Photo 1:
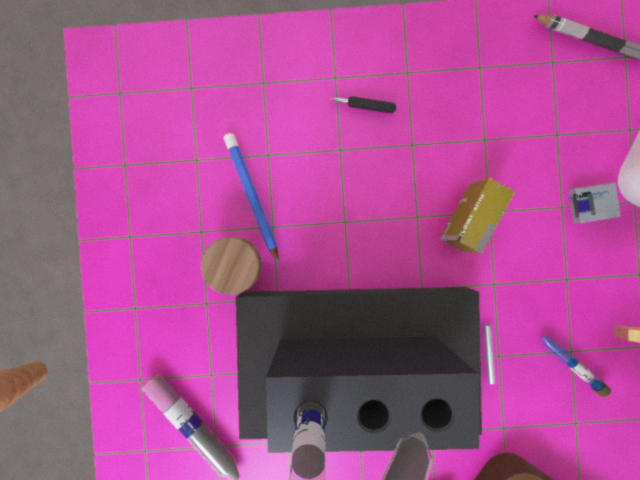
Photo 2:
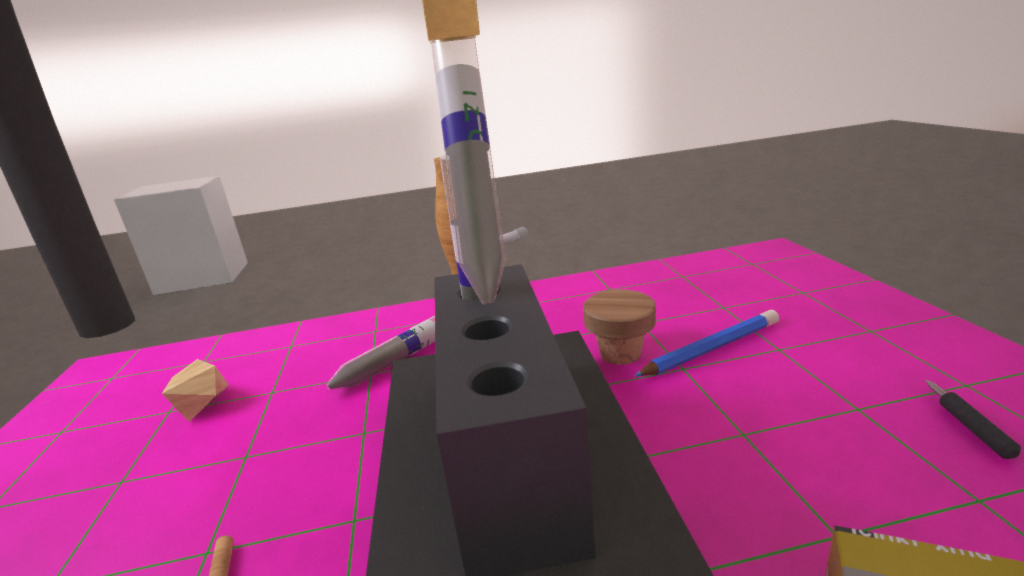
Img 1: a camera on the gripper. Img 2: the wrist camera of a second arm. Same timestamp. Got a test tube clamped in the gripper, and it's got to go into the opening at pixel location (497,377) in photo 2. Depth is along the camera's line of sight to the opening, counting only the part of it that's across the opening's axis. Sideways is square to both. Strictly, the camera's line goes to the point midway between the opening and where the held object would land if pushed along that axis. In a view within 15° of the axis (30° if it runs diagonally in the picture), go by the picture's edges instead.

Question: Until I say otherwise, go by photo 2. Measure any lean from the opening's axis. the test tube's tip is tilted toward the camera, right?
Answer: yes

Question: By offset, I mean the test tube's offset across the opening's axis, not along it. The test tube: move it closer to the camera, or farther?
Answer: Closer
